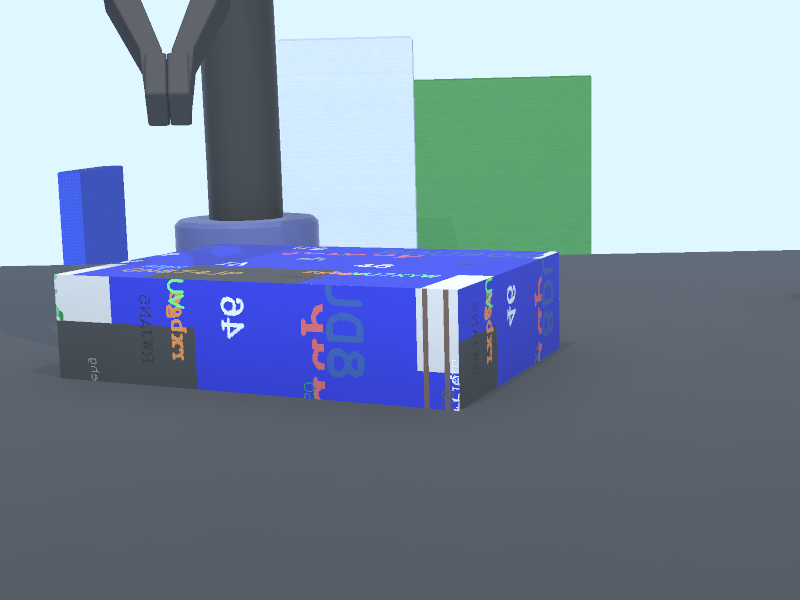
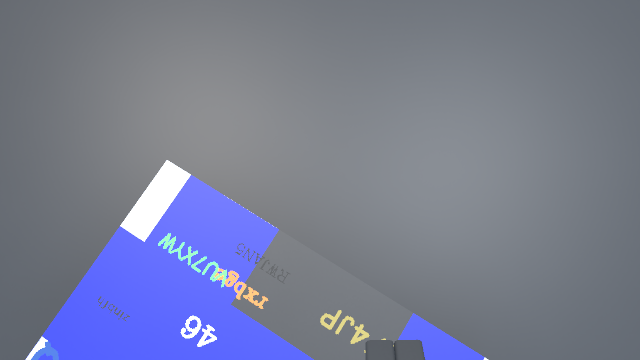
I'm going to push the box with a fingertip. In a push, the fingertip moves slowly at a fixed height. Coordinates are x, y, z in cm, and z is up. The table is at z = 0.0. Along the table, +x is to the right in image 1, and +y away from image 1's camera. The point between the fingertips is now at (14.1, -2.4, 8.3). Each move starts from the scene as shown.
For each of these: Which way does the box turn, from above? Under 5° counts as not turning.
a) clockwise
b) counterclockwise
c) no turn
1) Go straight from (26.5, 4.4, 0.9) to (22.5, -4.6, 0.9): a
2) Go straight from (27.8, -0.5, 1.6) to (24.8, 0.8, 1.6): b
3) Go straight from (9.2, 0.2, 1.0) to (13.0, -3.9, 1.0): b
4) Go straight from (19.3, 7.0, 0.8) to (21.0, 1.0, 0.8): a
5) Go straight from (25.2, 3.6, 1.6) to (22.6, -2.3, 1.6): a
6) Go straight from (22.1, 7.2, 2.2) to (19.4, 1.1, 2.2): c
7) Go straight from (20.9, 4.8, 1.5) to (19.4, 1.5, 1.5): c
